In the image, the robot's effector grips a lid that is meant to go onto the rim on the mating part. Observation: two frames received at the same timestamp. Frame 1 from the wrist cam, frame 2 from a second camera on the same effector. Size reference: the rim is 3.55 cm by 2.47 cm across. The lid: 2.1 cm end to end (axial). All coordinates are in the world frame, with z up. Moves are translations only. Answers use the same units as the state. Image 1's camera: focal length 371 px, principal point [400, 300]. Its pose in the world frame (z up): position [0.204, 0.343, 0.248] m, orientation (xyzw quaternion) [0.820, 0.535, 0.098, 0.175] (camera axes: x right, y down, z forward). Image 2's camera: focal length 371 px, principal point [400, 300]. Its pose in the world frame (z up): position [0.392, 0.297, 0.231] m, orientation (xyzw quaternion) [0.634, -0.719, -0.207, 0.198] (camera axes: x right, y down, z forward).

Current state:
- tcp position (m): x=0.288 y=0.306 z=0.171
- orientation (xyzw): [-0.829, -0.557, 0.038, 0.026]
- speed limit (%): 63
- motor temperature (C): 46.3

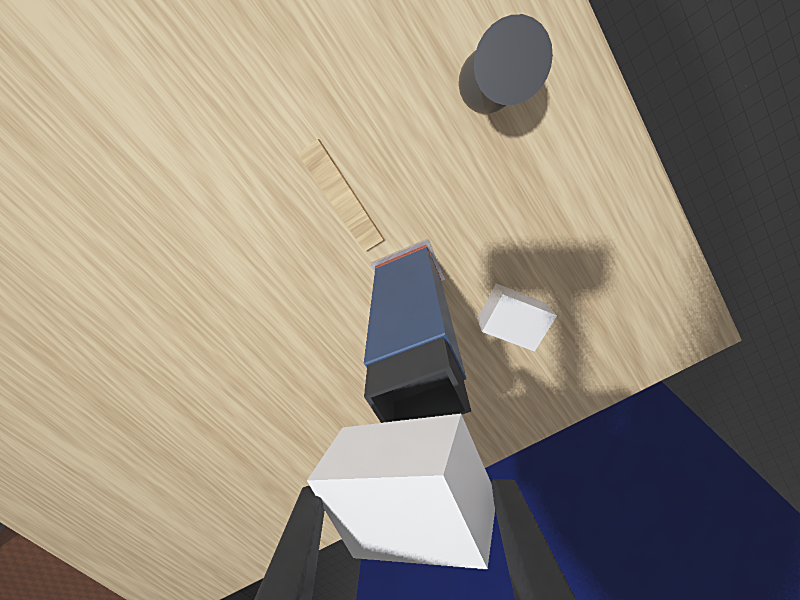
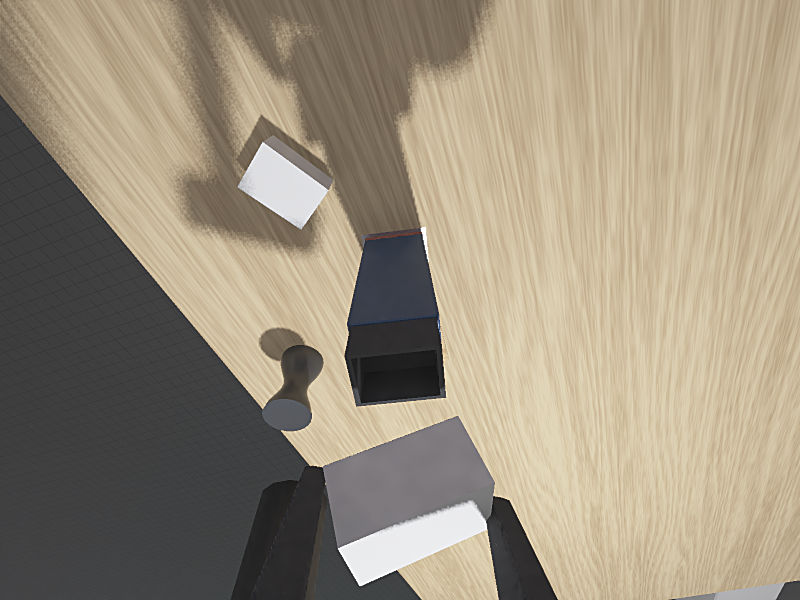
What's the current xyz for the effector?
x=0.288 y=0.306 z=0.171
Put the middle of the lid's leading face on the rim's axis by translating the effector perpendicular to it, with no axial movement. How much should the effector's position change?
x=0.008 y=-0.001 z=-0.001
